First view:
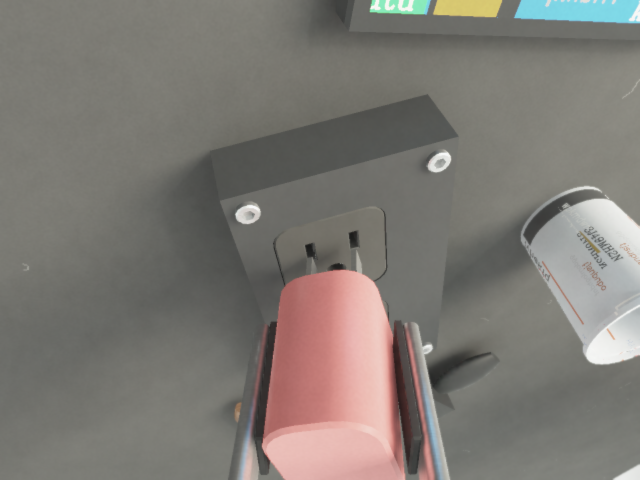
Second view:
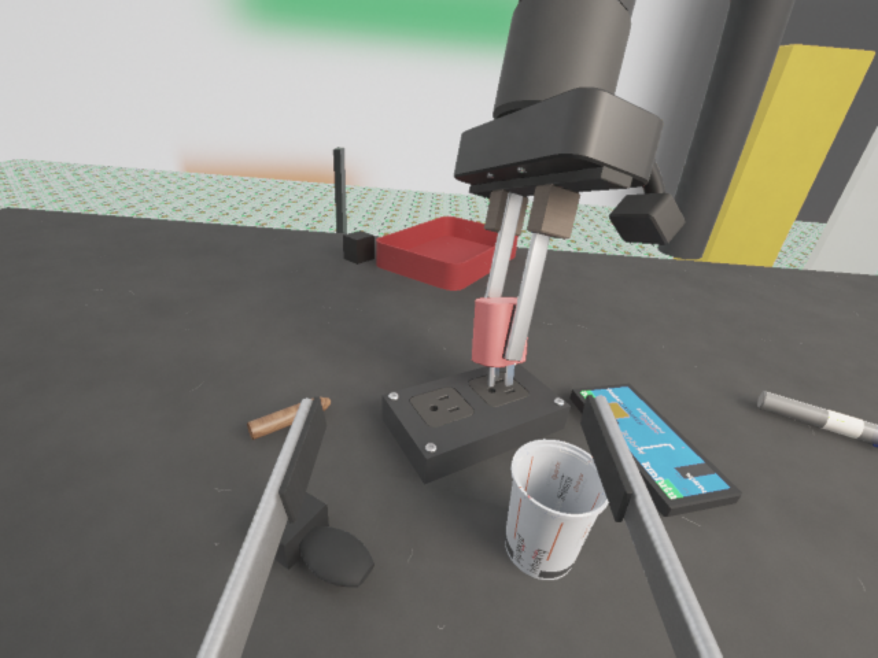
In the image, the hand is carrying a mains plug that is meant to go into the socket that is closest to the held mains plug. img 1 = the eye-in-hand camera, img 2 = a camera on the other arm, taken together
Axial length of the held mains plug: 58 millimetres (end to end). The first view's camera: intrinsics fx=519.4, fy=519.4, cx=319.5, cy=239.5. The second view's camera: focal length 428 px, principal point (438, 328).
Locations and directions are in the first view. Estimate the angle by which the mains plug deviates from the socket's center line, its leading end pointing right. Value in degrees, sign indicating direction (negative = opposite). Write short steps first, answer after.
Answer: Leading end at (339, 272)
50 mm back along its center line: (337, 437)
If it were straight, that would be at (401, 439)
The difference has a component of 57.9 px left
At about 4.51 px/mm, that's 57.9 / 4.51 = 12.8 mm
Its back end leans asin(12.8 / 50) = 15° that way, so its leading end points right
Final answer: 15

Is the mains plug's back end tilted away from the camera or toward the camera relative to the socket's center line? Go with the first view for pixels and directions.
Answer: toward

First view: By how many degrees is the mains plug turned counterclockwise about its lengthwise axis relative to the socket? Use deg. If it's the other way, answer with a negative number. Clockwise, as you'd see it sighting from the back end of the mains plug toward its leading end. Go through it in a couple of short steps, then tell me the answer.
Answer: Across its leading end, its midline runs from (315, 276) to (363, 268)
Matched to the socket, that would run from (314, 274) to (363, 270)
So it's rolled about 9° counterclockwise
Final answer: 9

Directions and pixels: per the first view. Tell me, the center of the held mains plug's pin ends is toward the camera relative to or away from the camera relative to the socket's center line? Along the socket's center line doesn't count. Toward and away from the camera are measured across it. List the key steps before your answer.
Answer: The first view: leading end at (339, 272), socket at (334, 258)
The second view: leading end at (496, 384), socket at (498, 388)
Let g be the gap along the axis, d the offset away from the first view's camera, and s the offset to the right in the first view
s ≈ -0.1 mm
In the first view it looks 4.4 mm out along the axis: 0.78 g + 0.62 d = 4.4
In the second view it looks 2.1 mm out along the axis: 0.81 g - 0.45 d - 0.38 s = 2.1
Solving: g = 3.8 mm, d = 2.3 mm
Final answer: away

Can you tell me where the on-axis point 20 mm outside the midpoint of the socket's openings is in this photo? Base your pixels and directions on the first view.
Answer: (354, 313)

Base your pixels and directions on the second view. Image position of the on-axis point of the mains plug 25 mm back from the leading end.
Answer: (499, 348)

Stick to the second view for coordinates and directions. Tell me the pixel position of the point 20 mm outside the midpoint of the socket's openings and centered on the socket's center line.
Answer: (502, 363)

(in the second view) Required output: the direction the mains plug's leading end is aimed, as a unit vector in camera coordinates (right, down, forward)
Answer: [-0.05, 0.98, 0.20]

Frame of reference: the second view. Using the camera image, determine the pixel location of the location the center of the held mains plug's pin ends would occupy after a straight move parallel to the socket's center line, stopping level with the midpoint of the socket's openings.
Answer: (495, 388)

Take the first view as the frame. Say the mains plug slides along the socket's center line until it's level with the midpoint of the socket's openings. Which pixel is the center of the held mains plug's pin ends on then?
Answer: (335, 262)
